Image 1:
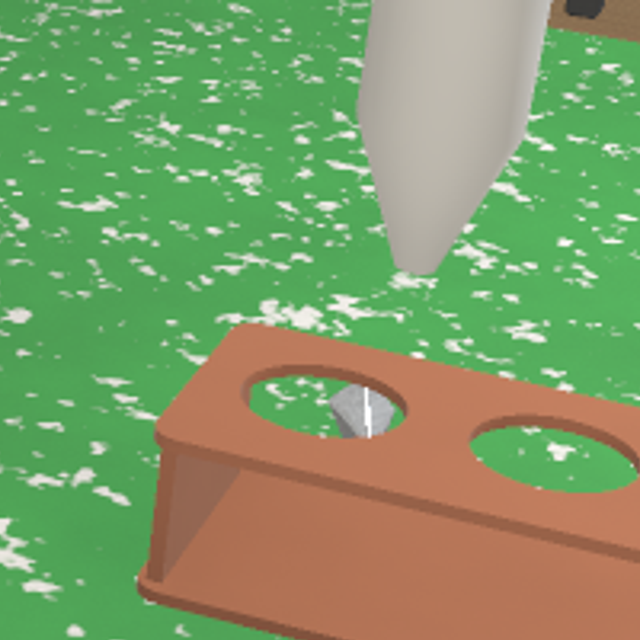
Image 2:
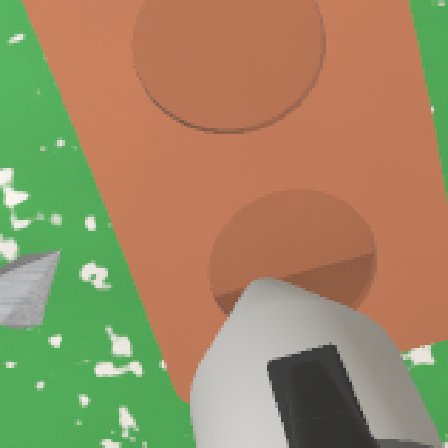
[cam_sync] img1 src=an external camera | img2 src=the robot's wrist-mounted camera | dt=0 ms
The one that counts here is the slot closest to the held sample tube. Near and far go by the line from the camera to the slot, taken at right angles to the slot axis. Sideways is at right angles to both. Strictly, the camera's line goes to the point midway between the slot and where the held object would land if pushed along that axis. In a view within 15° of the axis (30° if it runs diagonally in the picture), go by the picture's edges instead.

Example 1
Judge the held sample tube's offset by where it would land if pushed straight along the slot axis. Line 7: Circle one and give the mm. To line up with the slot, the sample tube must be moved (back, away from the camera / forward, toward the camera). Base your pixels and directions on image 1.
Forward, toward the camera, 5.0 mm
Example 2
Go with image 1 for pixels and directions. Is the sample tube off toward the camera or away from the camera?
away from the camera
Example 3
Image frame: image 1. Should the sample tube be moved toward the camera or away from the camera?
toward the camera
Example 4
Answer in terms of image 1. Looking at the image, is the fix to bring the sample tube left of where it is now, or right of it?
The fix is to bring it left.
